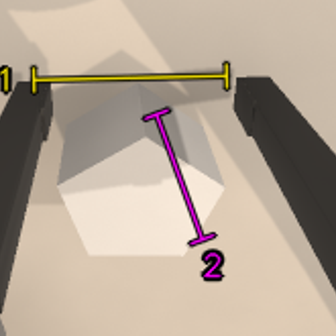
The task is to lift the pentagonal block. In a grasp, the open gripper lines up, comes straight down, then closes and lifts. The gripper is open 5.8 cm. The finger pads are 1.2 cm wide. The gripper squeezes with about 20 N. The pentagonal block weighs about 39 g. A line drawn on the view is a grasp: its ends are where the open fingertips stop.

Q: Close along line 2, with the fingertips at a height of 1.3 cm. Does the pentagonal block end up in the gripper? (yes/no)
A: no
